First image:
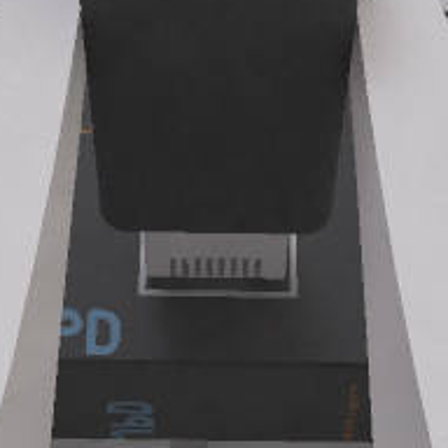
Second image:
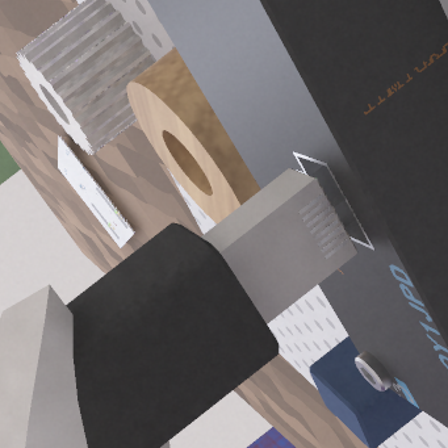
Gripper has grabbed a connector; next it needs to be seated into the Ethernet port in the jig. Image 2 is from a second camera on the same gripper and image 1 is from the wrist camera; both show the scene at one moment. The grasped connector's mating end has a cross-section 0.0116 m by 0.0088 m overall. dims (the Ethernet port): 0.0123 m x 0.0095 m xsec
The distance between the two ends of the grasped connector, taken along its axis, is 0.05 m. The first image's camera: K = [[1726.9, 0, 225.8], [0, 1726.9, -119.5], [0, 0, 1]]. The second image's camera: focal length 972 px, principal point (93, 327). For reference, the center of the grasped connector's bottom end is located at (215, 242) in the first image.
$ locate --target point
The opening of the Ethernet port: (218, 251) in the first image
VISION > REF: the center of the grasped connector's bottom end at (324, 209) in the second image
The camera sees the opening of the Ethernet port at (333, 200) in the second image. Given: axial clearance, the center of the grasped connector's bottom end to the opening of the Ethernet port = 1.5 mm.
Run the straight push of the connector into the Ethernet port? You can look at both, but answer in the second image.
Yes. It's lined up and straight, so push it straight in.
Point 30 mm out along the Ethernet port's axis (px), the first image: (221, 63)
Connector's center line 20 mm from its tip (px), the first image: (217, 122)
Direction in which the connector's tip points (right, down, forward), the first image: [-0.01, 0.62, 0.79]
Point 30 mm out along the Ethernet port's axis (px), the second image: (140, 351)
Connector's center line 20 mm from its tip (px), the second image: (196, 309)
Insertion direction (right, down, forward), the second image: [0.79, -0.61, 0.03]
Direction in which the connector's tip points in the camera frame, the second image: [0.79, -0.61, 0.03]
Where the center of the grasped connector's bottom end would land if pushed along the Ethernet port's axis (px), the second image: (334, 201)
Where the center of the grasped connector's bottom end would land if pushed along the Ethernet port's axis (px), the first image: (215, 250)
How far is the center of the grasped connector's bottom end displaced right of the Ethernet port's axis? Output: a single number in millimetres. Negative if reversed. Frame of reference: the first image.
-0.2
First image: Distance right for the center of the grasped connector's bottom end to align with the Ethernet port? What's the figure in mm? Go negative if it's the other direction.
0.2
